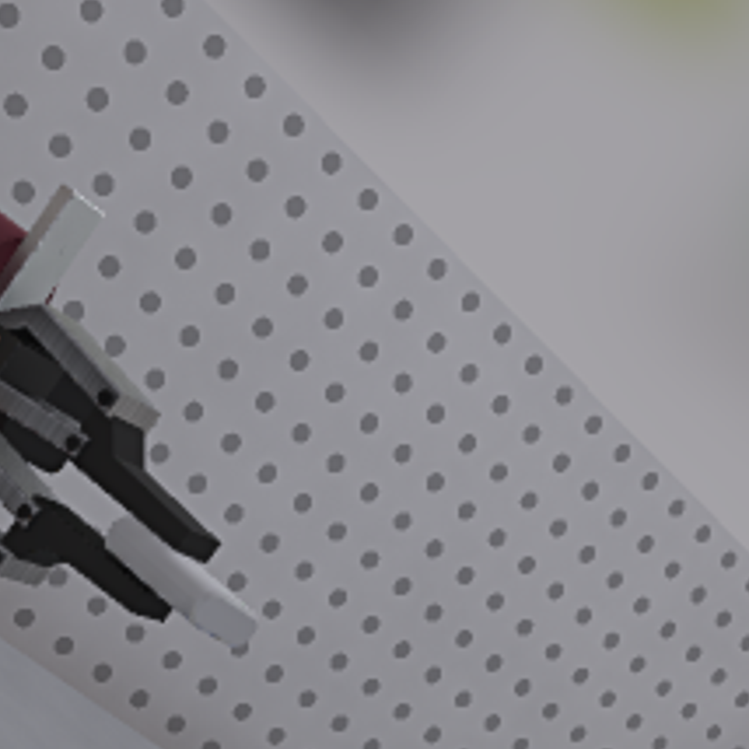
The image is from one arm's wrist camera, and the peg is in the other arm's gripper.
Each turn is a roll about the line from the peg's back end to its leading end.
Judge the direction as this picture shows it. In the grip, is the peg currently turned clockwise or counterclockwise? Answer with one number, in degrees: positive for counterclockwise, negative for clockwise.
-5.6
